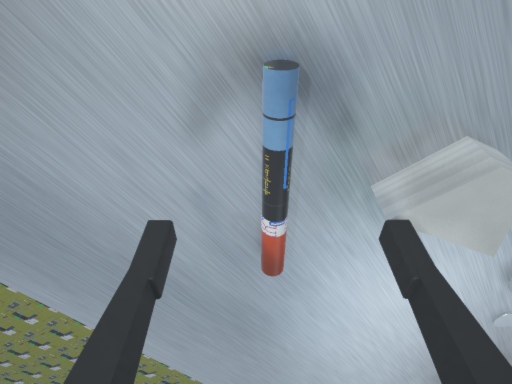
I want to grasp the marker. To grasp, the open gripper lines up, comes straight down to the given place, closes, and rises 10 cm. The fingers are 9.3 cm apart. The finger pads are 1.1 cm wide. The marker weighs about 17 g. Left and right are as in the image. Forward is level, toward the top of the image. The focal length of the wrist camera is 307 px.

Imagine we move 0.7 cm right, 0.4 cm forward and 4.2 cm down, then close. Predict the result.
It's held firmly, and lifts cleanly.
